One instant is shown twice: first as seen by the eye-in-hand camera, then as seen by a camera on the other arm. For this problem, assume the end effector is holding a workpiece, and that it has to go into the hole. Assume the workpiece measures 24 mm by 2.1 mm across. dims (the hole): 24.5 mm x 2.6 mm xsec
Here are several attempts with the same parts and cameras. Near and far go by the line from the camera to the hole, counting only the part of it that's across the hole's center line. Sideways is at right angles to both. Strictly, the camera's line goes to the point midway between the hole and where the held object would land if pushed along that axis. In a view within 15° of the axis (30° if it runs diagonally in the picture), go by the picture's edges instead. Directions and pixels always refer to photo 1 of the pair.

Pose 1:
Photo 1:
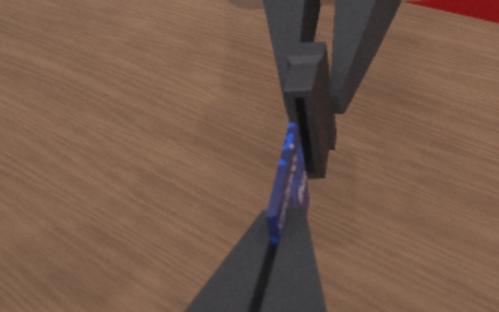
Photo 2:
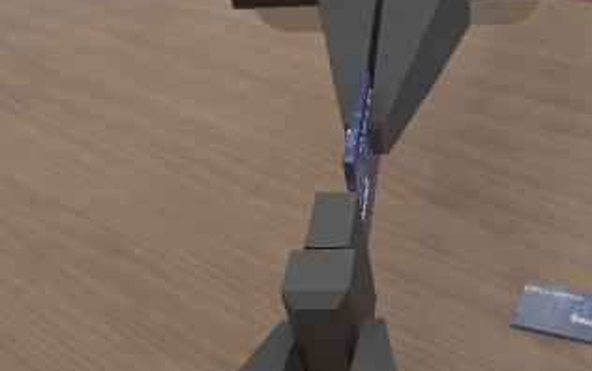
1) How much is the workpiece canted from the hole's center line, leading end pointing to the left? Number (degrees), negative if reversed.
0
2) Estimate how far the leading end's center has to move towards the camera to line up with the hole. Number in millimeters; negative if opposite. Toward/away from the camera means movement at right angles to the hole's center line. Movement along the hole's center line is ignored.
0.0
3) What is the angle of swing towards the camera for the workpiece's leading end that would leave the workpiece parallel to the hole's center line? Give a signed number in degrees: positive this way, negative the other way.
0
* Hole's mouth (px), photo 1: (305, 136)

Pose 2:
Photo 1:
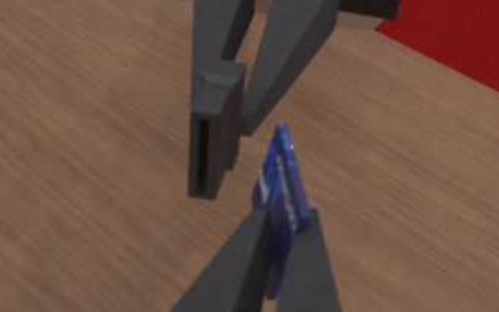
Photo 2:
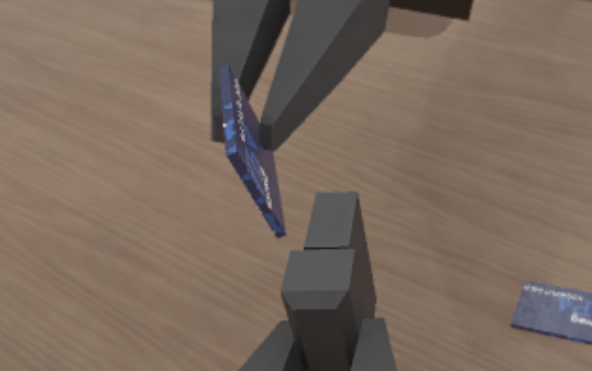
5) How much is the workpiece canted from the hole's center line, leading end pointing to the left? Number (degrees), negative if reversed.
17
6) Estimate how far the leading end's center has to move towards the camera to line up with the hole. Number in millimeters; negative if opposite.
-10.9
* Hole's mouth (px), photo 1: (202, 157)

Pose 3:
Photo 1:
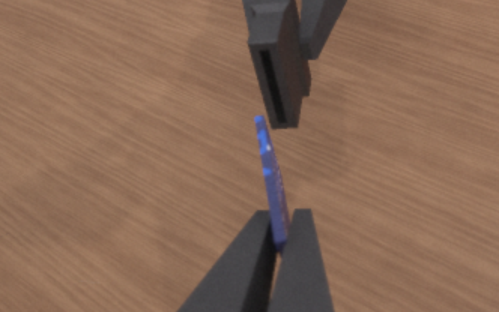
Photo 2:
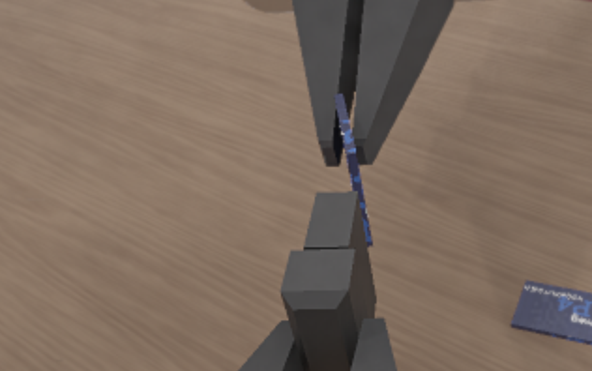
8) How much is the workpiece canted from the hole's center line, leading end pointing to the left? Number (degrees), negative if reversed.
17
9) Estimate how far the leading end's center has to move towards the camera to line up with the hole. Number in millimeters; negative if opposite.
3.8
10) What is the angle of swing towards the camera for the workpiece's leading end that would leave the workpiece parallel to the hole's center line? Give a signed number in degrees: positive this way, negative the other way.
-5
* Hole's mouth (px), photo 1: (273, 88)

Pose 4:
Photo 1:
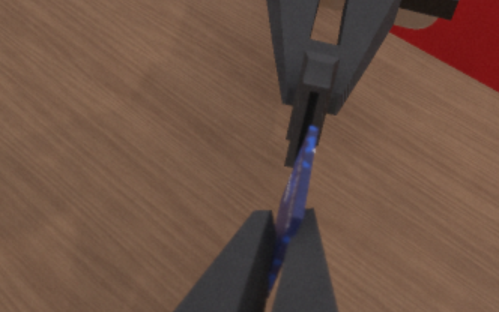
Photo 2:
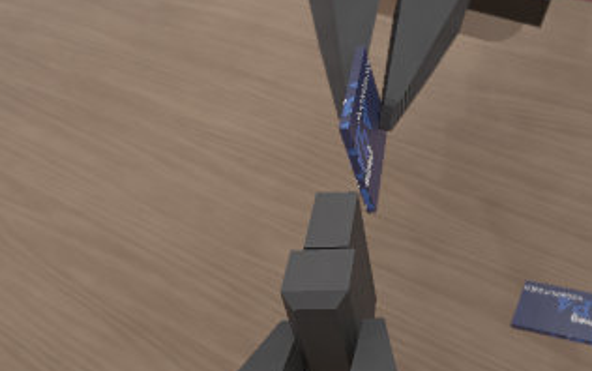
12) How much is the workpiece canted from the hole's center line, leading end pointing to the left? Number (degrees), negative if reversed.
0
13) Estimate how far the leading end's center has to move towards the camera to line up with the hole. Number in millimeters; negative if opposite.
-2.1
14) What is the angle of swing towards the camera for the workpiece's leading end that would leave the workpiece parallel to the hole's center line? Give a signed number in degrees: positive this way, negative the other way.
0
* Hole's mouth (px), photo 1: (306, 128)
